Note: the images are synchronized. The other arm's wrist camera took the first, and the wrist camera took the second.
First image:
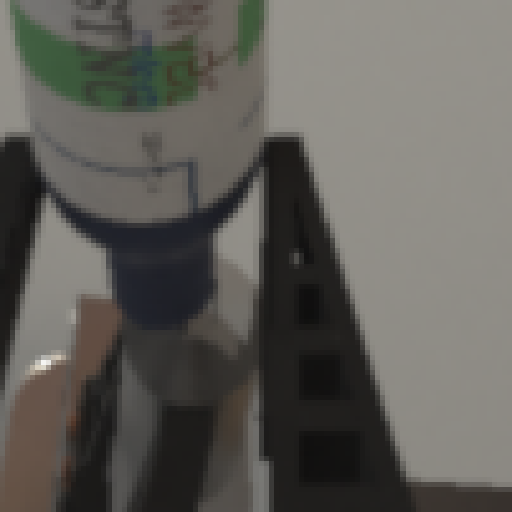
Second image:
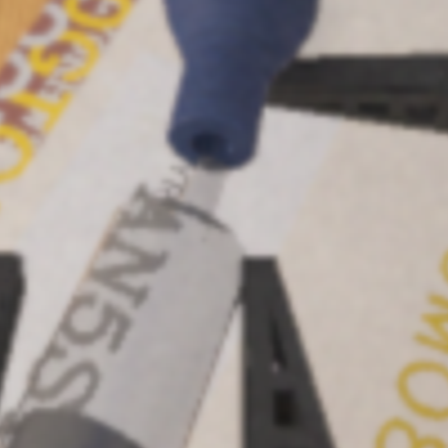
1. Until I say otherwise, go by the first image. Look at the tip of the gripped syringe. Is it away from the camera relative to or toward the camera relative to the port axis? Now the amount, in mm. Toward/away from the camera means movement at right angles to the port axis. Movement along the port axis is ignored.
Toward, 1 mm
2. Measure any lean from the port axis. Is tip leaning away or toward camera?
toward
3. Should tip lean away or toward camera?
away
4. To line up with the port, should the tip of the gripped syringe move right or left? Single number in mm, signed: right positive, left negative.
-4
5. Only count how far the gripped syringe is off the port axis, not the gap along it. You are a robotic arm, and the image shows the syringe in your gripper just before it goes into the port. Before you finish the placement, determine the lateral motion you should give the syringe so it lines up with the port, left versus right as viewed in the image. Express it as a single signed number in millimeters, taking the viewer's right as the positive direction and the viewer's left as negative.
-4 mm
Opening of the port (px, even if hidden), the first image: (163, 281)
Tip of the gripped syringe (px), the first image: (199, 284)
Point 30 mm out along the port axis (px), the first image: (173, 408)
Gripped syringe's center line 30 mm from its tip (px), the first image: (190, 373)
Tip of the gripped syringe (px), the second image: (212, 168)
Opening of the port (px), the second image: (211, 146)
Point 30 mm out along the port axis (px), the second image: (166, 366)
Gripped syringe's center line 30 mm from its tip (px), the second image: (127, 369)
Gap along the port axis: 1 mm
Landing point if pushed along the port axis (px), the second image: (213, 165)
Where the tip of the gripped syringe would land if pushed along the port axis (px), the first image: (199, 281)
